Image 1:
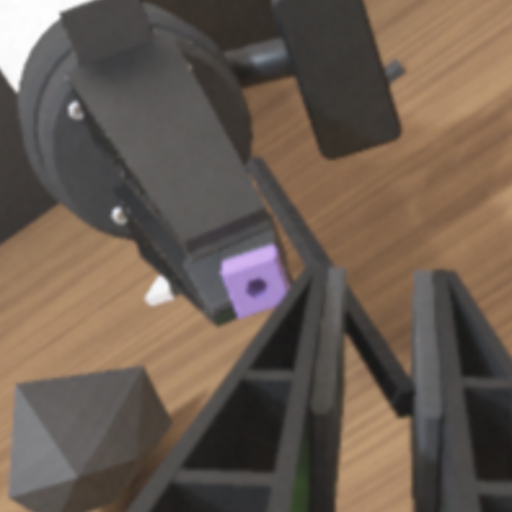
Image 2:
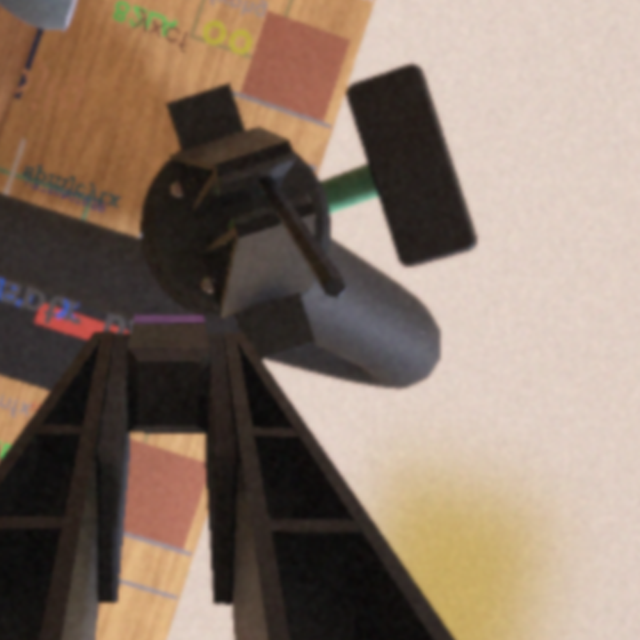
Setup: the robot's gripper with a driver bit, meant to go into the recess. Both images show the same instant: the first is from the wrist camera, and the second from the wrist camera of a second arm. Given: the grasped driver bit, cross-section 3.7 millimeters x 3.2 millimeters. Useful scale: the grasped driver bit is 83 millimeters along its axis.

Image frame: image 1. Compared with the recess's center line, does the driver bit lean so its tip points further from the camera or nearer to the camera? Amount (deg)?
Further, 1°
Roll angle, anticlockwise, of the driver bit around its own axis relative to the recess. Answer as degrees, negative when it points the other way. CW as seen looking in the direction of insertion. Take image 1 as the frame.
-19
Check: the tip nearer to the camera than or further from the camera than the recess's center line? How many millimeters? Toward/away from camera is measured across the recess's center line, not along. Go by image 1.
Nearer, 26.1 mm
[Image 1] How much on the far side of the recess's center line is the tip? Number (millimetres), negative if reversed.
-26.1
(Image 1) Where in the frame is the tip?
[255, 165]
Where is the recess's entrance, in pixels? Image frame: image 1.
[257, 288]
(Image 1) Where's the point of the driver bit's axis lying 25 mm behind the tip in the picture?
[286, 213]
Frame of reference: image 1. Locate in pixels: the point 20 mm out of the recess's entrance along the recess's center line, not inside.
[259, 339]
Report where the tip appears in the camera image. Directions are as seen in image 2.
[335, 287]
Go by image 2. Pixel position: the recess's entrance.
[168, 350]
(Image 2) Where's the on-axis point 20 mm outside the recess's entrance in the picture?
[169, 325]
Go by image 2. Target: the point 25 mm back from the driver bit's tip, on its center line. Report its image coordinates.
[306, 244]
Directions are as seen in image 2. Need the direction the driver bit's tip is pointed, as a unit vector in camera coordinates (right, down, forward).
[0.03, 0.20, -0.98]
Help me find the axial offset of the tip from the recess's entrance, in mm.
8.0 mm
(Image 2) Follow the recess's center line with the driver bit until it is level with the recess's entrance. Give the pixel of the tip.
[344, 295]
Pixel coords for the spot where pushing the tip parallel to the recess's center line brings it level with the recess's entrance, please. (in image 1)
[255, 151]
